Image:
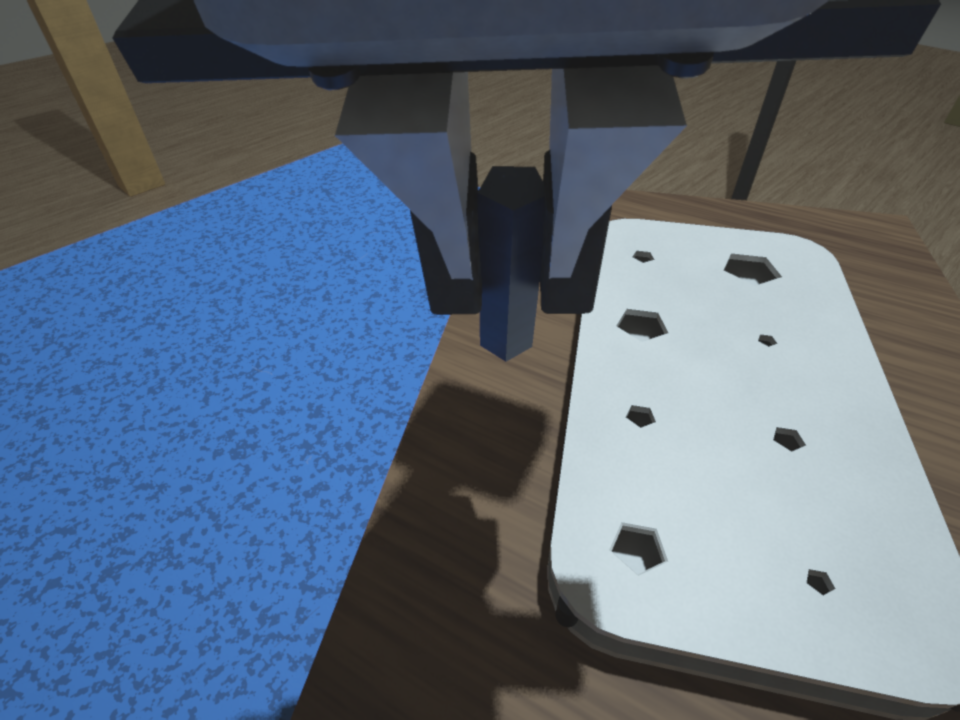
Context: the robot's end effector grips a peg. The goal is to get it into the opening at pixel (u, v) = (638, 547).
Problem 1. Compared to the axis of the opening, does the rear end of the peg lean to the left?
No
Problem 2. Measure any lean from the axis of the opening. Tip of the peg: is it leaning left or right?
Left.
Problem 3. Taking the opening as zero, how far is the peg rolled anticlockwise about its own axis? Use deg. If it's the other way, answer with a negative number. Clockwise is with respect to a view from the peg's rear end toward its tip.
10
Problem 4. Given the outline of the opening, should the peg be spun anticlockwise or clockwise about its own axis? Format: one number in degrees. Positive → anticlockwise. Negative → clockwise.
-10
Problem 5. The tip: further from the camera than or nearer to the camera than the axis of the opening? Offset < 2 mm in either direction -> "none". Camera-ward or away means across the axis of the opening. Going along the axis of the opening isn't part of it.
Further
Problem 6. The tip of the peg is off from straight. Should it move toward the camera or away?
toward
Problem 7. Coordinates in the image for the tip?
(506, 339)
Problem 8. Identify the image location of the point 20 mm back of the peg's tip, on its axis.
(509, 273)
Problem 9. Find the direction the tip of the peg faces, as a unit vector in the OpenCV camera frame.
[0.01, 0.57, 0.82]
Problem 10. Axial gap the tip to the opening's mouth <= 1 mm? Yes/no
No
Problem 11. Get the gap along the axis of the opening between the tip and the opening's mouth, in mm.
37
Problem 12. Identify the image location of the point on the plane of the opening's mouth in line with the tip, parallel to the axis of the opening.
(502, 445)
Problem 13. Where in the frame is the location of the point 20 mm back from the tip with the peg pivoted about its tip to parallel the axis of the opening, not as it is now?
(508, 259)
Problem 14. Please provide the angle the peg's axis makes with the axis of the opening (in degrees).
11
